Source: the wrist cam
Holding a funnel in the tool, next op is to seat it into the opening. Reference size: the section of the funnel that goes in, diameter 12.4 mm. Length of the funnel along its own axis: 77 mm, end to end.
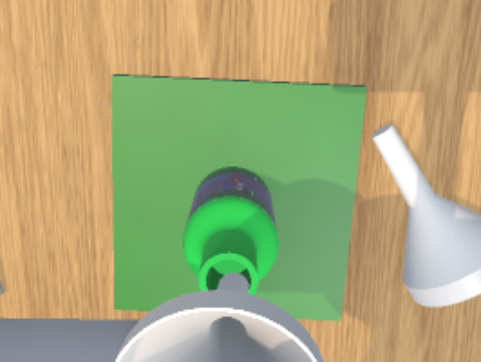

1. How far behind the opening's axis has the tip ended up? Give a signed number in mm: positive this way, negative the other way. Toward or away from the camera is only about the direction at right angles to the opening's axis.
-0.1
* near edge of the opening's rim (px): (229, 259)
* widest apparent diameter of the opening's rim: 45 px
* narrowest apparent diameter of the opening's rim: 42 px
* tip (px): (233, 286)
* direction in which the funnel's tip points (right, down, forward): [0.07, -0.33, 0.94]

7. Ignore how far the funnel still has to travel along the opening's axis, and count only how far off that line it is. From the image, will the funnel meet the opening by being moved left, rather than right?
Yes

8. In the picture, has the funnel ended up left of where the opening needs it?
No
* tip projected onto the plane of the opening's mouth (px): (233, 281)
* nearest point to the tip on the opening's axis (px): (228, 286)
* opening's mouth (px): (228, 281)
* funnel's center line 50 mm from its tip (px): (224, 356)
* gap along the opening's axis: 5.1 mm

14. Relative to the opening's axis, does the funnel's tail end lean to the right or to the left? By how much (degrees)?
left, 2 degrees
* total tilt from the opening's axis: 2 degrees
